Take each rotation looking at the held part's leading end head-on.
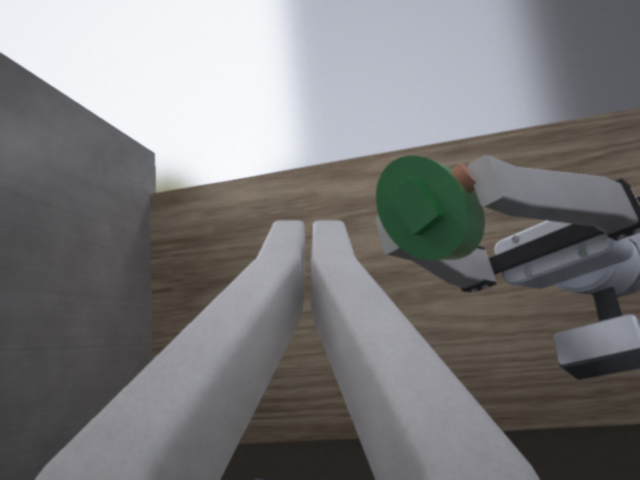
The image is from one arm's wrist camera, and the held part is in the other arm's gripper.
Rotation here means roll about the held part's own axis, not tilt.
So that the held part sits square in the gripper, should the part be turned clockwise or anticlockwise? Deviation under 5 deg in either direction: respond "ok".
clockwise
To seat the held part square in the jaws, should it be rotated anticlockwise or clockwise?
clockwise
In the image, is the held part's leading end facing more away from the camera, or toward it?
toward
